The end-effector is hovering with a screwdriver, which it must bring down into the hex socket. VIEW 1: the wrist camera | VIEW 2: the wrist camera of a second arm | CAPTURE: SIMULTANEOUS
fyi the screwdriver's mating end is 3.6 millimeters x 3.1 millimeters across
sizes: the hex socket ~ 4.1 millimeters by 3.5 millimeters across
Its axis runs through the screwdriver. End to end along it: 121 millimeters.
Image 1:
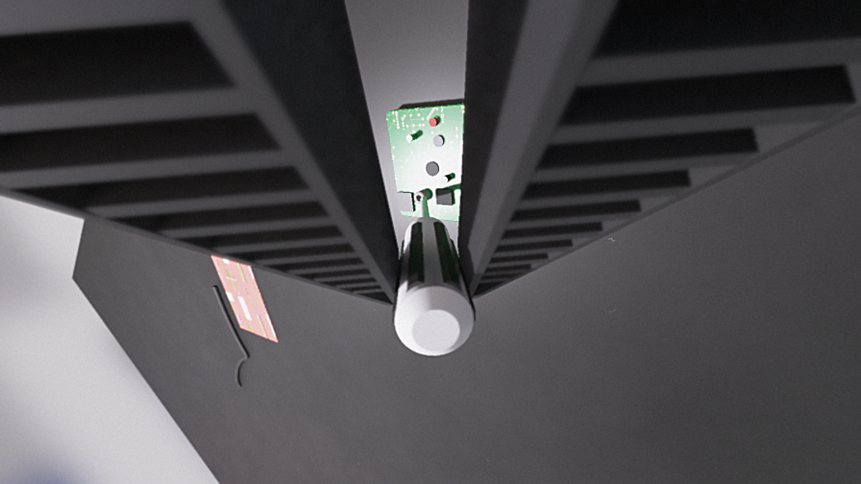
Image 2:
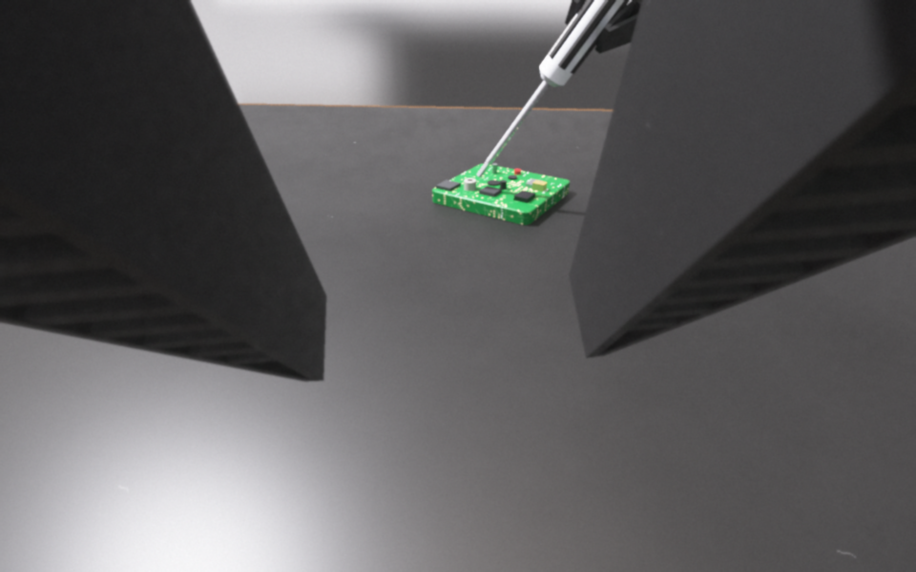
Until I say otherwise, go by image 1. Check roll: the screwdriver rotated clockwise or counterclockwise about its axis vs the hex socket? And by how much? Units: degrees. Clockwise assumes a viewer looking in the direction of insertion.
Unclear from this view: somewhere between 2 degrees counterclockwise and 39 degrees counterclockwise. I'd look again from closer, or from another side.
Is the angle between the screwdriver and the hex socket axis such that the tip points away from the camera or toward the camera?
away
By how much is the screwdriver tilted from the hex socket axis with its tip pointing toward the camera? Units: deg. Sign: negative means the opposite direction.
-32
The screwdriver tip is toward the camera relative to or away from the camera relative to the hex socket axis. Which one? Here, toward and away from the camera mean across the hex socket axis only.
toward
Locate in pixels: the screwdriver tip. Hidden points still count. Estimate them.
(423, 199)
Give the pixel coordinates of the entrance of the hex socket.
(419, 198)
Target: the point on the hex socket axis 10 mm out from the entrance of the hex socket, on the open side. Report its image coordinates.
(408, 204)
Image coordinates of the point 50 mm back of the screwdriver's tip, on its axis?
(426, 225)
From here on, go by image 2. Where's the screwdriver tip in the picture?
(479, 175)
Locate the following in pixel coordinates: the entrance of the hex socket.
(470, 180)
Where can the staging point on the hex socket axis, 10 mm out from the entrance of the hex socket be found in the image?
(470, 162)
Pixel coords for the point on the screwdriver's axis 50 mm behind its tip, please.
(532, 102)
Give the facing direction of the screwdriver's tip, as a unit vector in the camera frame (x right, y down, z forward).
[-0.50, 0.61, 0.62]
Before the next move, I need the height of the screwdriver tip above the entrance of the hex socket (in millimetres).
3.3 mm
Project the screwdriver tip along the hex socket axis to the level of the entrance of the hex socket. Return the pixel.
(478, 181)
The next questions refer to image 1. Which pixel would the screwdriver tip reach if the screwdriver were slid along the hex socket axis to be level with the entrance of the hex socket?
(427, 197)
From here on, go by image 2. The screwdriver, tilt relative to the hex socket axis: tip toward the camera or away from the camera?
away
